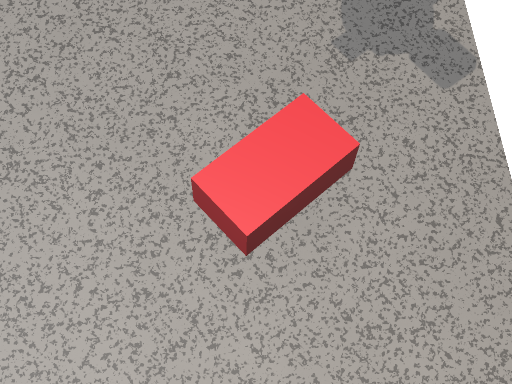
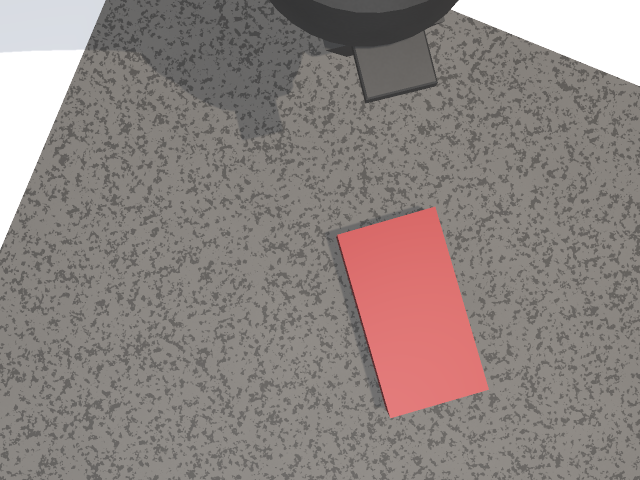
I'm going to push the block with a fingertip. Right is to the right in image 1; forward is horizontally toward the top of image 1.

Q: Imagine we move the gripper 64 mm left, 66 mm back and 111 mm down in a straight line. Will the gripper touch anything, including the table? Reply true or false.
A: false
